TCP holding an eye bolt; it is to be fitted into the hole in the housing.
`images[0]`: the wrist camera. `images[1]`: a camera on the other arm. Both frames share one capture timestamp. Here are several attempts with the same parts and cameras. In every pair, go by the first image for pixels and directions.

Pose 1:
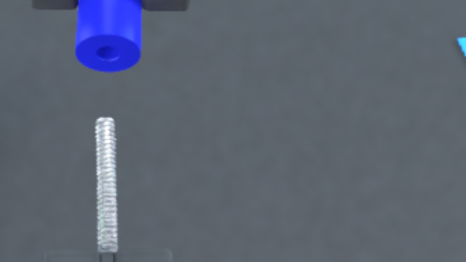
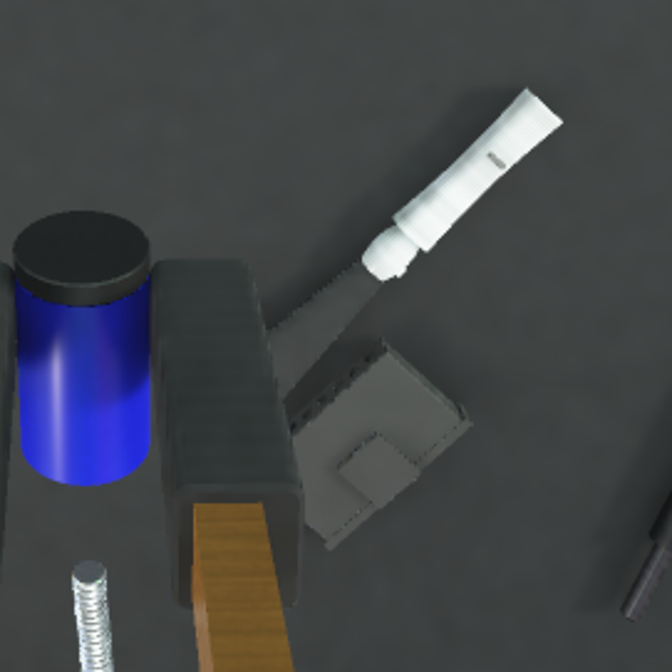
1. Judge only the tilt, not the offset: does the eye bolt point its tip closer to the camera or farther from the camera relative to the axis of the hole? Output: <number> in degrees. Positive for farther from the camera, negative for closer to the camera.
-1

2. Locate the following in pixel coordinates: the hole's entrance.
[108, 53]

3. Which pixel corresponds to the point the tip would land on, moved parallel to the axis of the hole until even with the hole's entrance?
[108, 50]

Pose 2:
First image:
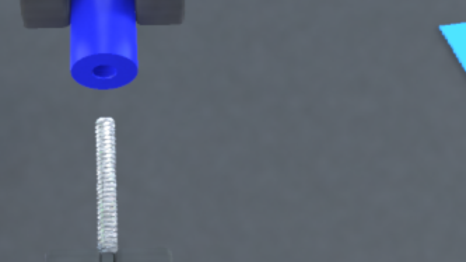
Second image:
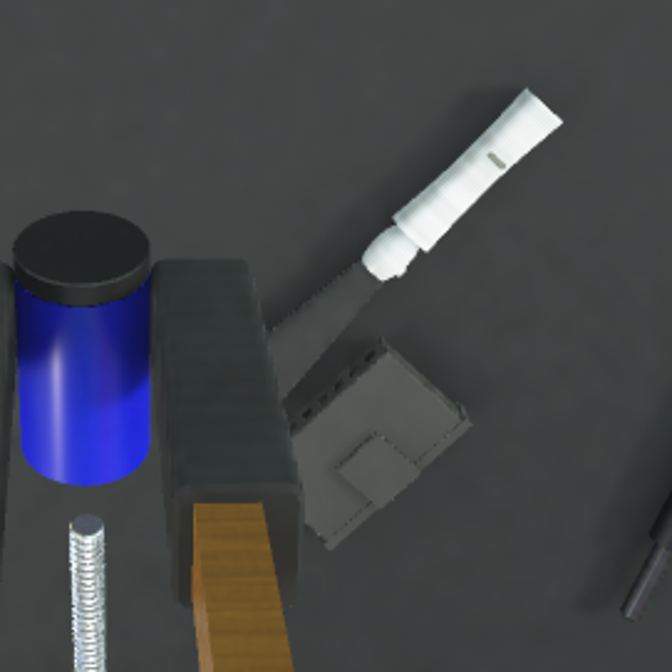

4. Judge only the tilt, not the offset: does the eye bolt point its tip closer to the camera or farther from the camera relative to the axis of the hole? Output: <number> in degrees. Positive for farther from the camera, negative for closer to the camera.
0

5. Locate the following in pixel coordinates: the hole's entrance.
[104, 71]

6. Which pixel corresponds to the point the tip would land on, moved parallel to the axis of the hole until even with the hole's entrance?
[104, 71]

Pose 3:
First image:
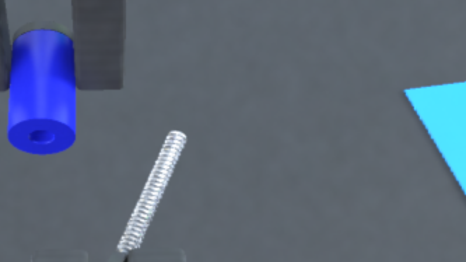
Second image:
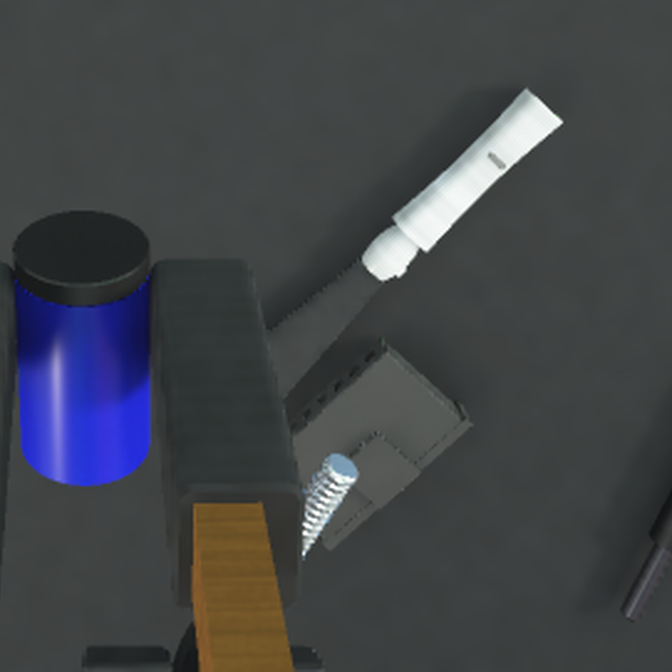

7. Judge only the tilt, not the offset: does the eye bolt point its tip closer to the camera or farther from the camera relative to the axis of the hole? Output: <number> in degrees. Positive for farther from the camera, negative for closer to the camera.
-1

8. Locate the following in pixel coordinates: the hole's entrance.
[41, 137]

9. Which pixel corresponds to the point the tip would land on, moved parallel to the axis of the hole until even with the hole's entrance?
[177, 128]
